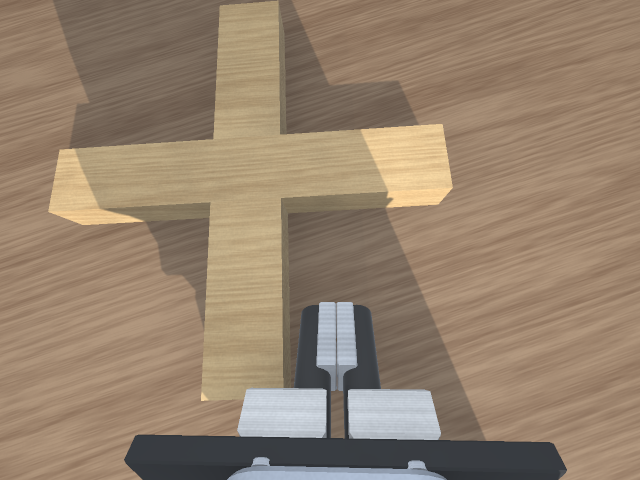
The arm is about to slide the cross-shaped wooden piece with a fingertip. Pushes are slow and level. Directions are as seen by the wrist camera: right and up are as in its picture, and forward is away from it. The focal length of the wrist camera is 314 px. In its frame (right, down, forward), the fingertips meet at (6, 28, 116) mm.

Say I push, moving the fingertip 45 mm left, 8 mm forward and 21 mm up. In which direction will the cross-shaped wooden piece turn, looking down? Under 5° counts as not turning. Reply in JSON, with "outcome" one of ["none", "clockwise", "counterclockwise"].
{"outcome": "clockwise"}

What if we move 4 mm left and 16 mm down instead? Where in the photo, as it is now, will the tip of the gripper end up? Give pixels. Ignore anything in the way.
(324, 360)

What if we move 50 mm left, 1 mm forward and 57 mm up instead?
(201, 160)

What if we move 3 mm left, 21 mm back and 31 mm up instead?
(331, 228)
